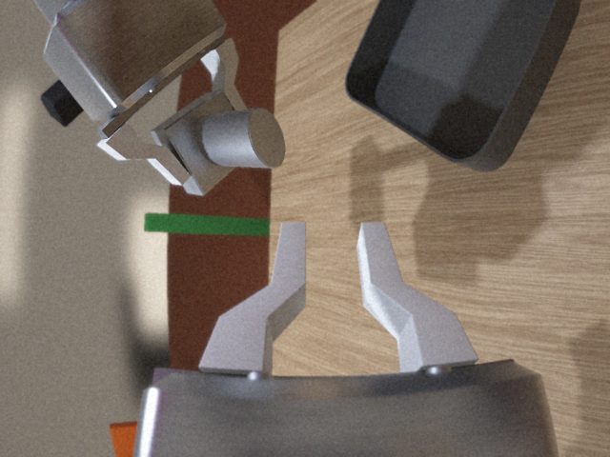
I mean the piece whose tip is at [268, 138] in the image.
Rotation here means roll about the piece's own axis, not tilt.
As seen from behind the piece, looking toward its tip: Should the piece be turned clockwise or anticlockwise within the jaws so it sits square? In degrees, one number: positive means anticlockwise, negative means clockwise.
-8
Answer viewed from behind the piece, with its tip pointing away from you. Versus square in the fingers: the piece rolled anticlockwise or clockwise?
Anticlockwise
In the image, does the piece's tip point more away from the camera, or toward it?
Toward
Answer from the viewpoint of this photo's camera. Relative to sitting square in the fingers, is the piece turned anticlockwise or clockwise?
Clockwise
